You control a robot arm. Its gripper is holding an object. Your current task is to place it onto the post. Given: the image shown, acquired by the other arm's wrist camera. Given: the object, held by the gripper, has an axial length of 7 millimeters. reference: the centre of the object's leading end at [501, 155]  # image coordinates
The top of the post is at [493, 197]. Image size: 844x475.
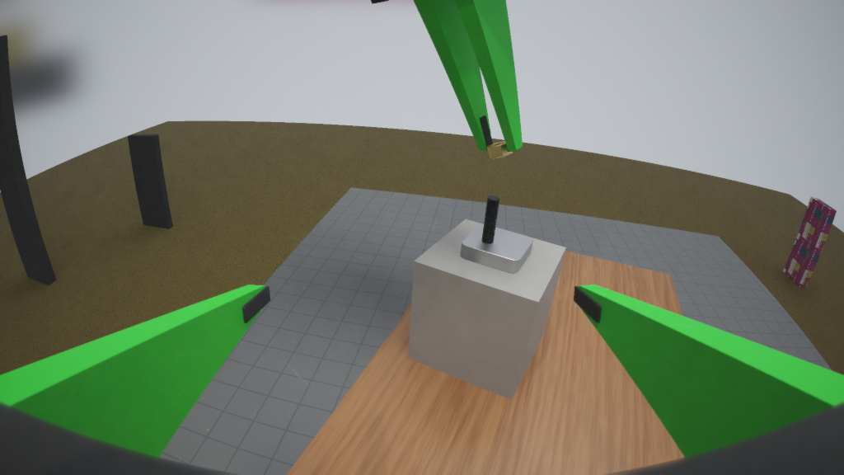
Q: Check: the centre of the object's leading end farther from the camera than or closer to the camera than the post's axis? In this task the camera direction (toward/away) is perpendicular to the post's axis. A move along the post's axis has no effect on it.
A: closer
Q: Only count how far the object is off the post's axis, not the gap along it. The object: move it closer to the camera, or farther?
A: Farther
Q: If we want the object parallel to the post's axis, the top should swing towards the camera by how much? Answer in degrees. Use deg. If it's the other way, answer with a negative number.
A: 4
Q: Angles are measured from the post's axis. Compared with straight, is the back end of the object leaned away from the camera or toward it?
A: Away from the camera
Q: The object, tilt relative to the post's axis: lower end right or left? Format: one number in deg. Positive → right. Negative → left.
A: 21
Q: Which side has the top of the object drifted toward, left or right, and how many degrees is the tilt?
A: Left, 21°
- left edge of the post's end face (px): [487, 196]
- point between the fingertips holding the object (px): [500, 150]
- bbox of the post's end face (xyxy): [487, 195, 499, 199]
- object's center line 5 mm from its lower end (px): [498, 147]
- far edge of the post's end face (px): [493, 195]
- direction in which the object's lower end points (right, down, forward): [0.28, 0.91, 0.30]
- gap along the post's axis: 28 mm
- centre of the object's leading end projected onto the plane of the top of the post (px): [495, 200]
